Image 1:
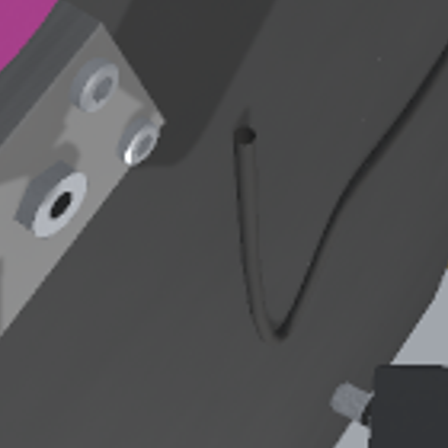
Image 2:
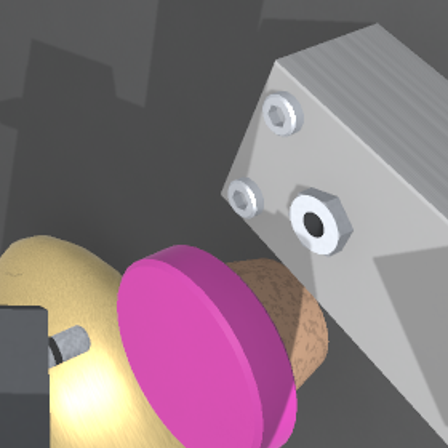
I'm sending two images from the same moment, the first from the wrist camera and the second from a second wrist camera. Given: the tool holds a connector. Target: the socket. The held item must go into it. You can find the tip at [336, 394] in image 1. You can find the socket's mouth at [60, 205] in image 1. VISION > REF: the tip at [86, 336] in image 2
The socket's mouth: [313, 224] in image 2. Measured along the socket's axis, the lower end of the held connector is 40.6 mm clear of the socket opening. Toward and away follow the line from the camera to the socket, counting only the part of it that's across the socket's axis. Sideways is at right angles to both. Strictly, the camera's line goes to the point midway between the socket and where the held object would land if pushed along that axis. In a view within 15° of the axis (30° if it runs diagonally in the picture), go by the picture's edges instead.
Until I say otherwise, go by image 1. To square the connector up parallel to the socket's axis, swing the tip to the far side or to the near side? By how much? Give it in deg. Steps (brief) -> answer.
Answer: If it were straight, the connector would be seen about 83° from end-on
It's seen about 75° from end-on
Its back end leans 83 - 75 = 8° to the near side, so its tip points to the far side
Answer: 8° to the near side
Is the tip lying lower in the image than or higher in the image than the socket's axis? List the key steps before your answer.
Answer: Tip at [336, 394], socket at [60, 205]
Gap along the axis ≈ 40.6 mm
Pushed straight in, it lands at [56, 218]
Its miss has a component of 14.0 px toward the bottom of the picture
Scale that way ≈ 8.49 px/mm
Offset = 14.0 / 8.49 = 1.6 mm
Answer: lower
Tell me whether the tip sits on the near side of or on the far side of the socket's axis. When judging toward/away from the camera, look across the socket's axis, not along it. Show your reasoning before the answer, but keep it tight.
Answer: Image 1: tip at [336, 394], socket at [60, 205]
Image 2: tip at [86, 336], socket at [313, 224]
Let g be the gap along the axis, d the offset away from image 1's camera, and s the offset downward in image 1
s ≈ 1.6 mm
In image 1 it looks 37.5 mm out along the axis: 0.91 g + 0.42 d = 37.5
In image 2 it looks 30.6 mm out along the axis: 0.78 g - 0.55 d - 0.29 s = 30.6
Solving: g = 40.7 mm, d = 1.2 mm
Answer: far side
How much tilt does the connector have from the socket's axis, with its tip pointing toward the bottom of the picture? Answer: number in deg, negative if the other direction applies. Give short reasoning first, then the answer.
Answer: Tip at [336, 394]
10 mm back along its center line: [411, 432]
If it were straight, that would be at [408, 439]
The difference has a component of 7.6 px toward the top of the picture
At about 8.86 px/mm, that's 7.6 / 8.86 = 0.9 mm
Its back end leans asin(0.9 / 10) = 5° that way, so its tip points toward the bottom of the picture
Answer: +5
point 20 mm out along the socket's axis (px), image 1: [197, 290]
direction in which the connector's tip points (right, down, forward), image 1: [-0.89, -0.39, 0.22]
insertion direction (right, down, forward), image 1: [-0.86, -0.51, 0.10]
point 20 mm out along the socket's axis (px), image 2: [204, 274]
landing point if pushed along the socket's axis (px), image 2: [324, 226]
